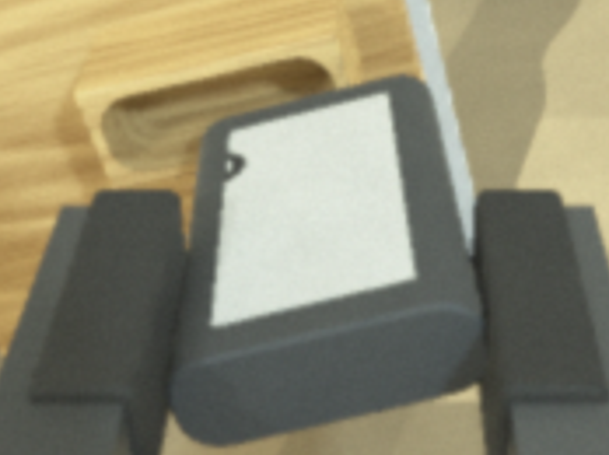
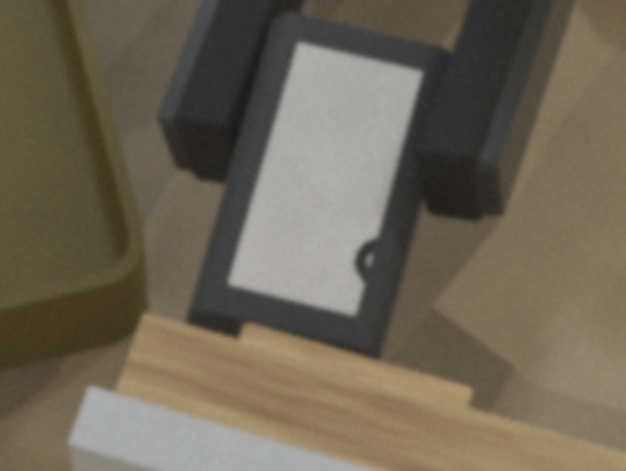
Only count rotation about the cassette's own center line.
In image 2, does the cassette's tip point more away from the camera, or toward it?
Toward
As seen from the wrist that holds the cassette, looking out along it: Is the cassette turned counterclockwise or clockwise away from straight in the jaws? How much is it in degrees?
14° counterclockwise
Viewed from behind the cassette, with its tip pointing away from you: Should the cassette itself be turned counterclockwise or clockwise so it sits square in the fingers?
Clockwise
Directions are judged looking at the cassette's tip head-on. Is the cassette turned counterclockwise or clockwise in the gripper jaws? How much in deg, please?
14° clockwise
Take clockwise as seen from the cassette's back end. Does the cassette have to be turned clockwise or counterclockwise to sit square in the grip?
Clockwise
